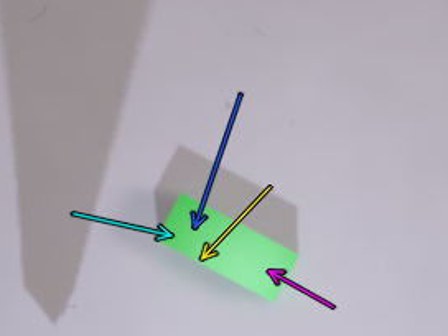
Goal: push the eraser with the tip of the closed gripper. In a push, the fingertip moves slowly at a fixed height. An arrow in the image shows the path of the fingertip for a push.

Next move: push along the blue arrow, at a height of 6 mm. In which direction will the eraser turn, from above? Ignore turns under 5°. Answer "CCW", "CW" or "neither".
CCW
